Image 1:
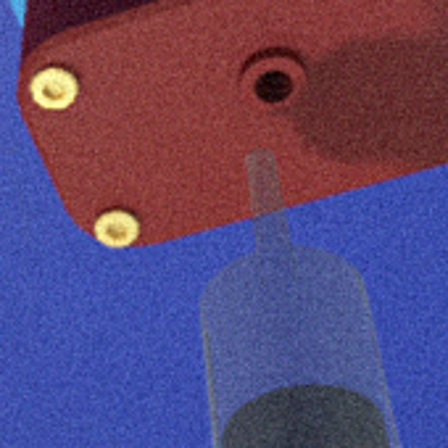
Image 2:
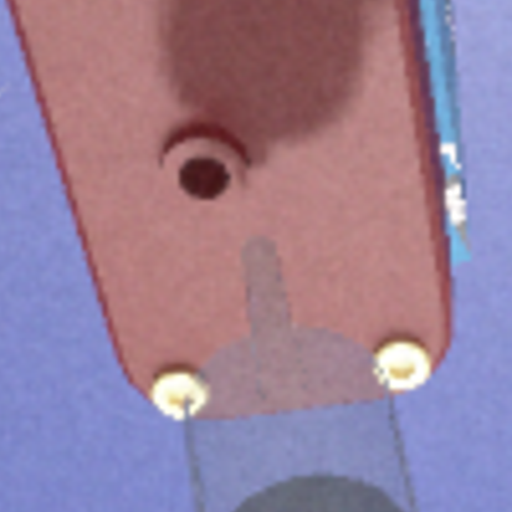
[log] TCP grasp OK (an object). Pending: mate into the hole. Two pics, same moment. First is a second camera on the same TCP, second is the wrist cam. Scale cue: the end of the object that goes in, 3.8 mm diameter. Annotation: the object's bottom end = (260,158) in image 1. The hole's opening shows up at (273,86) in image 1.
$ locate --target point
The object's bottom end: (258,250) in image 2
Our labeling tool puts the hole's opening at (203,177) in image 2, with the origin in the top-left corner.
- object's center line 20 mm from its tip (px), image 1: (280,291)
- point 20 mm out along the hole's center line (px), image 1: (292,192)
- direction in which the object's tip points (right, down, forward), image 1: [-0.03, -0.71, 0.70]
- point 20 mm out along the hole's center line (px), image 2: (194,322)
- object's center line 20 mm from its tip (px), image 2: (285,399)
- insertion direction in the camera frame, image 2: [-0.01, -0.76, 0.64]
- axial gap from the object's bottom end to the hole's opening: 6.7 mm
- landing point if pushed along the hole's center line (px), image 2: (259,204)
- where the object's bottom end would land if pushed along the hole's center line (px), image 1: (255,124)

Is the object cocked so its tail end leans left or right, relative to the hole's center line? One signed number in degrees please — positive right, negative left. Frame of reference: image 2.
+7

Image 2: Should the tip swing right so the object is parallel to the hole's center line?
yes

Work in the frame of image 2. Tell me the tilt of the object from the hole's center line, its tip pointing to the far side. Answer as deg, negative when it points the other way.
+1

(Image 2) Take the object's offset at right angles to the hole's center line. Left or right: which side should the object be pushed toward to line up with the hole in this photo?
left

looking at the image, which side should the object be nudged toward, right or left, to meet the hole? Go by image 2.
left

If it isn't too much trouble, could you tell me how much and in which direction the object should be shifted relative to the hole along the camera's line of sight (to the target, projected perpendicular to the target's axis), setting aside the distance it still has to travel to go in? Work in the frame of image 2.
2.2 mm toward the camera

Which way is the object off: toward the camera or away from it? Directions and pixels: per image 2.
Away from the camera, 2.2 mm.

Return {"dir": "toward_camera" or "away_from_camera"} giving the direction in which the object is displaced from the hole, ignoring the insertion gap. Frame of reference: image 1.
{"dir": "away_from_camera"}

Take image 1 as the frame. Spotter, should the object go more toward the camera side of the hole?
Yes
